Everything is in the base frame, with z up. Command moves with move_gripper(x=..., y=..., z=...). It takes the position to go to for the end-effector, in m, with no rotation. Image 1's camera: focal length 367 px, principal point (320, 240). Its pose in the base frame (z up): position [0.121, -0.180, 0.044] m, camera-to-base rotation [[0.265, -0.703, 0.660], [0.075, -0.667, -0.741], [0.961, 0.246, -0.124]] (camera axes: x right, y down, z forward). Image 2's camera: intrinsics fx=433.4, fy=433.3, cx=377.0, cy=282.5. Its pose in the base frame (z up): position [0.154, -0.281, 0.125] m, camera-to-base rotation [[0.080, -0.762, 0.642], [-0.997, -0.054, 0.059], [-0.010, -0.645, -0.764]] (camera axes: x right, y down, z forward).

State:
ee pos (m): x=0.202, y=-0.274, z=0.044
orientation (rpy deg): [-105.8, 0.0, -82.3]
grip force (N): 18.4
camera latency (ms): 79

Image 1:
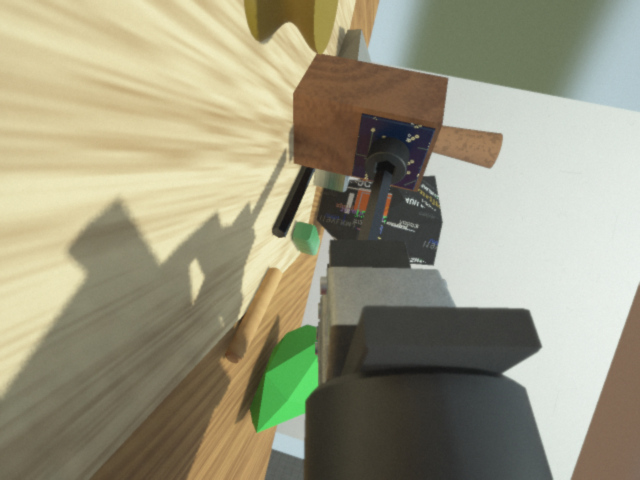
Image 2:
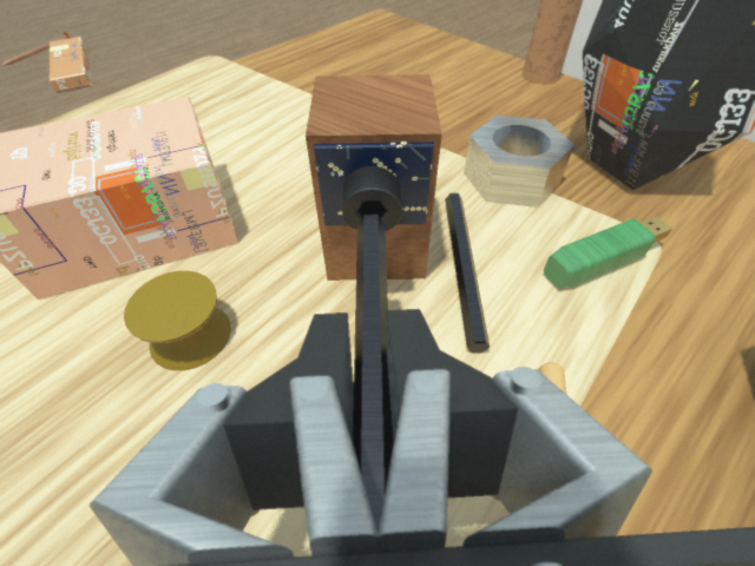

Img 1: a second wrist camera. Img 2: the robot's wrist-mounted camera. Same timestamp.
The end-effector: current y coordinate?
-0.274
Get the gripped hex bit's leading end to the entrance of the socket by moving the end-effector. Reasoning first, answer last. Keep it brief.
Now at x=0.202, y=-0.274, z=0.044
Move by x=0.004, y=0.000, z=0.000
x: 0.202 + 0.004 = 0.206
y: -0.274 + 0.000 = -0.274
z: 0.044 + 0.000 = 0.044
So: move_gripper(x=0.206, y=-0.274, z=0.044)
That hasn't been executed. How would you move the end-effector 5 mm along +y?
move_gripper(x=0.202, y=-0.269, z=0.044)
